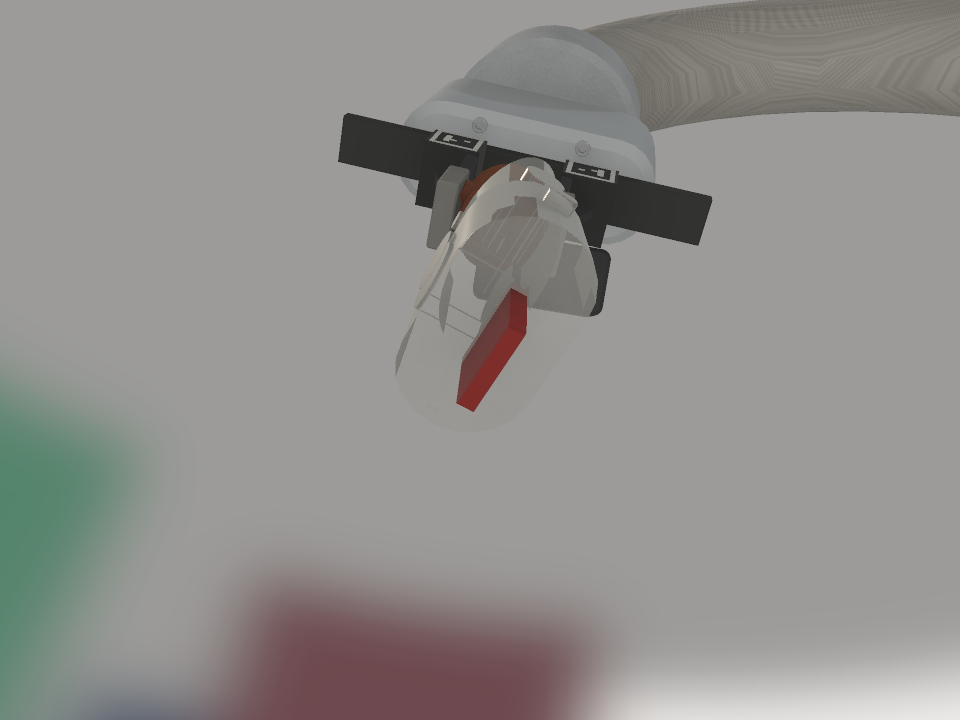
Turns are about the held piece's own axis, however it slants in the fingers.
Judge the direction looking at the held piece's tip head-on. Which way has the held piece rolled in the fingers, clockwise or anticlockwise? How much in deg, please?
clockwise, 19°
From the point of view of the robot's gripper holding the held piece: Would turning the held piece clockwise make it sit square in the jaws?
yes
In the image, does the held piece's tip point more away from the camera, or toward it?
toward
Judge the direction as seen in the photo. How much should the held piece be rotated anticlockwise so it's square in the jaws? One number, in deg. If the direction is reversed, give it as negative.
19
